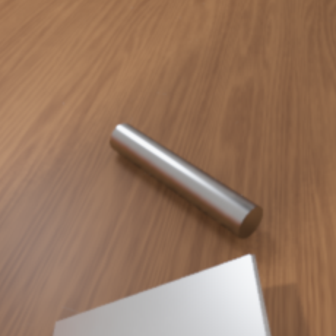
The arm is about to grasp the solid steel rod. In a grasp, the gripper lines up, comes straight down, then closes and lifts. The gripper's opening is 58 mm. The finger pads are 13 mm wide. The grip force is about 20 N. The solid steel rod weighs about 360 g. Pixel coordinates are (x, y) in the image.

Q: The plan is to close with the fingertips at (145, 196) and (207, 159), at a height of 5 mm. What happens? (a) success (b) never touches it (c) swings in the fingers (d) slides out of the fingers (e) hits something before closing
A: a
